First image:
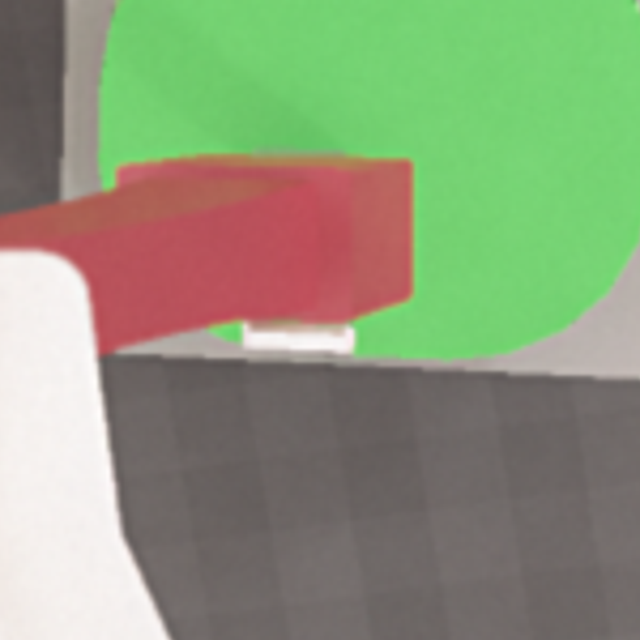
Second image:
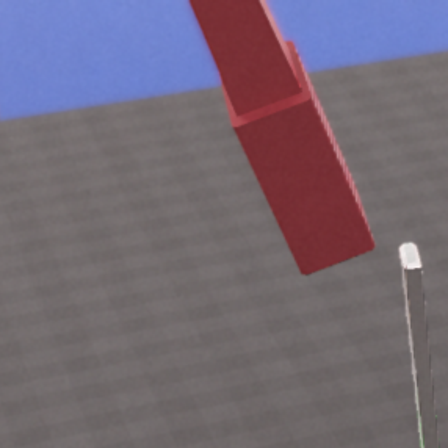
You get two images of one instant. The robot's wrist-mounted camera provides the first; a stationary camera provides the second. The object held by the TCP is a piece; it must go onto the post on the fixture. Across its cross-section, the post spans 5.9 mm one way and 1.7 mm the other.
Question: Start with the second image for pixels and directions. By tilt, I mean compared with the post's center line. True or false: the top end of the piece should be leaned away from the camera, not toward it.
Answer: True
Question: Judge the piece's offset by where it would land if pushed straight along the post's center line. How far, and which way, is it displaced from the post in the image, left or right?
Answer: 7.4 mm left
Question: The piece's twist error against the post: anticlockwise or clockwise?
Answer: The twist error is anticlockwise.
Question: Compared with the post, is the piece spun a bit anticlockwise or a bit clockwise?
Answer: anticlockwise
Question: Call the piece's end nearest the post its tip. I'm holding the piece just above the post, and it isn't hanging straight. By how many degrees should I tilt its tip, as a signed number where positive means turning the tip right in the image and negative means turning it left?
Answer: -14°
